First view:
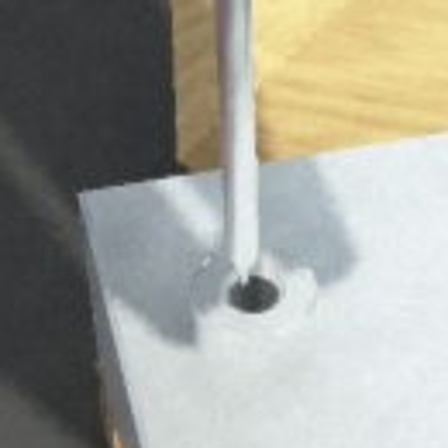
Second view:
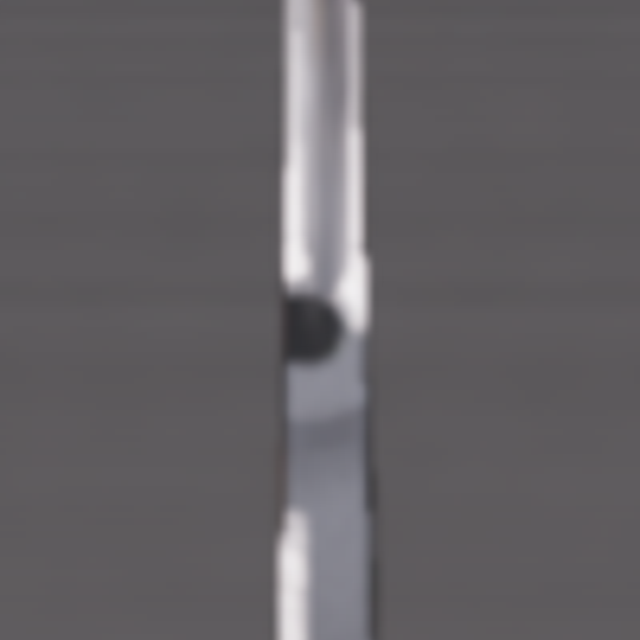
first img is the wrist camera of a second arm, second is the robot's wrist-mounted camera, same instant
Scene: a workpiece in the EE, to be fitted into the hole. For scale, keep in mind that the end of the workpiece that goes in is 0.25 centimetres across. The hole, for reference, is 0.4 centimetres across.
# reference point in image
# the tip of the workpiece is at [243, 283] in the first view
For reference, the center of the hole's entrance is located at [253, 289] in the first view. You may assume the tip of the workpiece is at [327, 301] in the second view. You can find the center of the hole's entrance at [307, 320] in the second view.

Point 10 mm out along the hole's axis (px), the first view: [250, 198]
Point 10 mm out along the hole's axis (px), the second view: [306, 230]
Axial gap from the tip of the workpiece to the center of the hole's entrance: 2 mm
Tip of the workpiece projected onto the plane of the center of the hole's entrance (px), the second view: [327, 315]
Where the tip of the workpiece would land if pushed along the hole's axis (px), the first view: [244, 297]
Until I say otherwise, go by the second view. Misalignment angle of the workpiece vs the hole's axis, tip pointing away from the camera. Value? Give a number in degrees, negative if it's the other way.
0
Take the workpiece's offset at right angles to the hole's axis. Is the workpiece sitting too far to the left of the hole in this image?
No
